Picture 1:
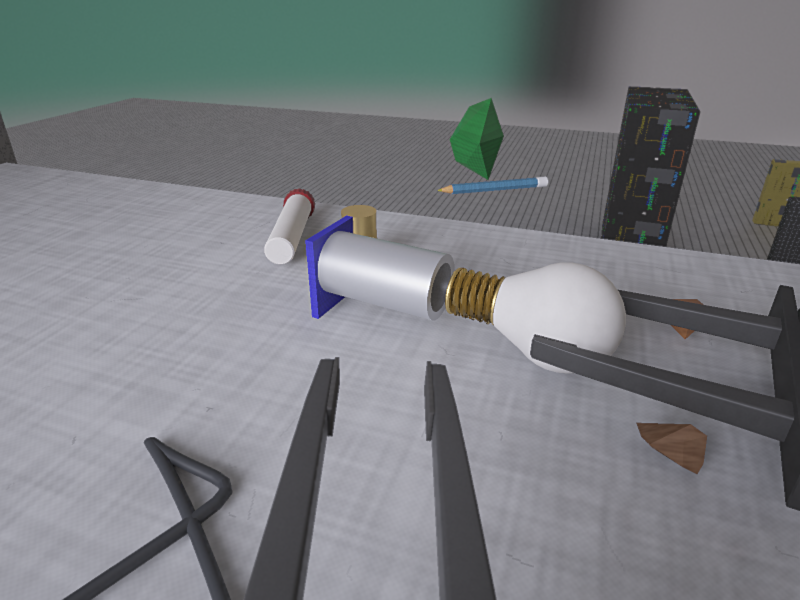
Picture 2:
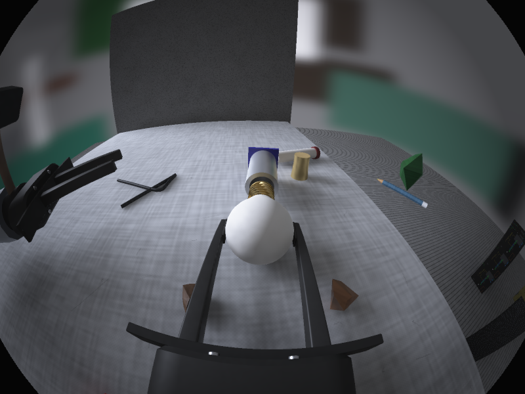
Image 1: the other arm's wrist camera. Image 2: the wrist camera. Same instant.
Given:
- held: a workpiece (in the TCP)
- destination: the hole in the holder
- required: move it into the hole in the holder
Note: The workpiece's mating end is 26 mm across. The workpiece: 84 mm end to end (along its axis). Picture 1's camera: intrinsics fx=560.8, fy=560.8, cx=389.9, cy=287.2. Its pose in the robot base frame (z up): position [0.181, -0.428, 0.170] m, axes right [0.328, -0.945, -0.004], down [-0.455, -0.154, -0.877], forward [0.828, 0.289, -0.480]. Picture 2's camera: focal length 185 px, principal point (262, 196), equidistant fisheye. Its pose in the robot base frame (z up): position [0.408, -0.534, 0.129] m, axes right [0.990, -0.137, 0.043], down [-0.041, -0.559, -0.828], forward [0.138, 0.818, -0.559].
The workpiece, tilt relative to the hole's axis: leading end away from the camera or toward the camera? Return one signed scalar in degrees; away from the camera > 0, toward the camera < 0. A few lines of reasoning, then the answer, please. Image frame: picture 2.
If it were straight, the workpiece would be seen about 32° from end-on
It's seen about 32° from end-on
Its rear end leans 32 - 32 = 0°
Final answer: 0
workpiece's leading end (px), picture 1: (454, 290)
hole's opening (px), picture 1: (441, 287)
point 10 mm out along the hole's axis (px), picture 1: (458, 291)
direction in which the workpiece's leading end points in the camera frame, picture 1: [-0.88, -0.22, 0.42]
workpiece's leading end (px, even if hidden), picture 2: (261, 191)
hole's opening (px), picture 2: (261, 187)
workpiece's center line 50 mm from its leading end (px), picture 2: (259, 224)
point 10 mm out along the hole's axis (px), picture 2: (261, 192)
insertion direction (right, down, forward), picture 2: [0.02, -0.56, 0.83]
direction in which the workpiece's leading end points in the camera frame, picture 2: [0.02, -0.56, 0.83]
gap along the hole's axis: 7.3 mm
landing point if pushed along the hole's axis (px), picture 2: (261, 187)
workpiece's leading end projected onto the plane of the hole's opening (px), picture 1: (441, 287)
